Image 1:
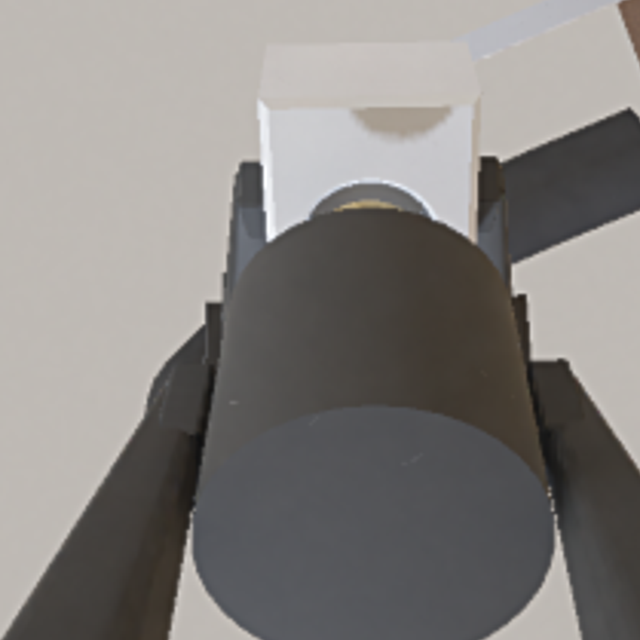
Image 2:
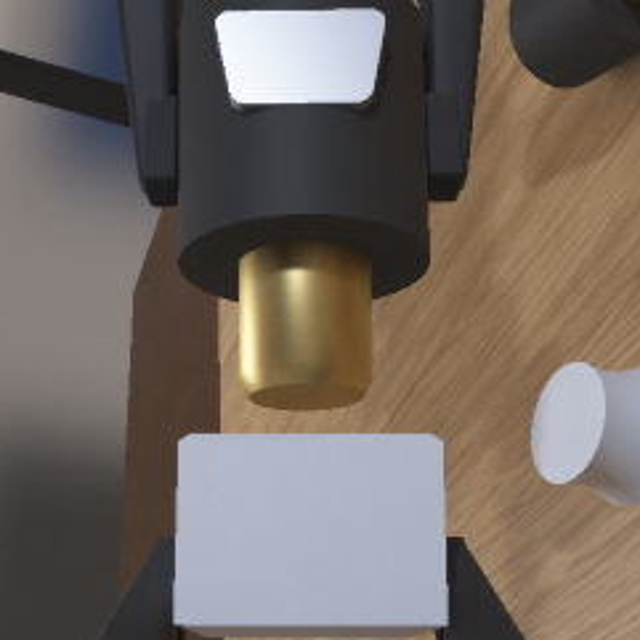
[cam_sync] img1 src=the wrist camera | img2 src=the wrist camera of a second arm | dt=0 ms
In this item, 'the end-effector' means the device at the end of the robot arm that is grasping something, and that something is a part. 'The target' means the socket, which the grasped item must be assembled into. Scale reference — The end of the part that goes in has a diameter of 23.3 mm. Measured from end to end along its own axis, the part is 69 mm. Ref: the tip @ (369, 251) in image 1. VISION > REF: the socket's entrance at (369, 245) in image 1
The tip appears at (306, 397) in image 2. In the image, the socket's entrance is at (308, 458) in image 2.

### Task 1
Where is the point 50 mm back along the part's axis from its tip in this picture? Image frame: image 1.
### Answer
(372, 444)

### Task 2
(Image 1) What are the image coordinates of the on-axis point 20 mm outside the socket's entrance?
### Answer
(372, 303)

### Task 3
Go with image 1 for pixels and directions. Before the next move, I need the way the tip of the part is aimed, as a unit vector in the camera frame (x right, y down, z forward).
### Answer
[-0.01, -0.54, 0.84]

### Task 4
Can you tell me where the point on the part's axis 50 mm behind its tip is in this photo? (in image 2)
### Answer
(302, 130)

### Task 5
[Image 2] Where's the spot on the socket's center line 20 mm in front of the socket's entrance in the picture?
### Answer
(308, 342)

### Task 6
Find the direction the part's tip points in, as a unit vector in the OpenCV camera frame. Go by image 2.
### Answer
[0.02, 0.98, -0.18]

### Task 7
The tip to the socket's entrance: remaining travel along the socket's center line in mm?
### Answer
11.9 mm

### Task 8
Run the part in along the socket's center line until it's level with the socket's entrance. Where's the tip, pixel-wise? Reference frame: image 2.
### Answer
(306, 465)

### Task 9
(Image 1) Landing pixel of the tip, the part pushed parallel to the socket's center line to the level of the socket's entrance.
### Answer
(367, 218)

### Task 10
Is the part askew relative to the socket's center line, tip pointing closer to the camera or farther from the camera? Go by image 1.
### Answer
Closer

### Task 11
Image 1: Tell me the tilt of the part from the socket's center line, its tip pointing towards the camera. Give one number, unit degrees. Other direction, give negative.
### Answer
2

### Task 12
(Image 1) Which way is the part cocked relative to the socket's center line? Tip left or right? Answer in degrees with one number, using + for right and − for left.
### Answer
1

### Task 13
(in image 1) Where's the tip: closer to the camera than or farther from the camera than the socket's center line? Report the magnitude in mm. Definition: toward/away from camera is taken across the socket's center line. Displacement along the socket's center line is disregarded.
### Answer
Closer, 5.6 mm

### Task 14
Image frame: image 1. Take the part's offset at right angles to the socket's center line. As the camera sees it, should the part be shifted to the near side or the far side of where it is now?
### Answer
the far side
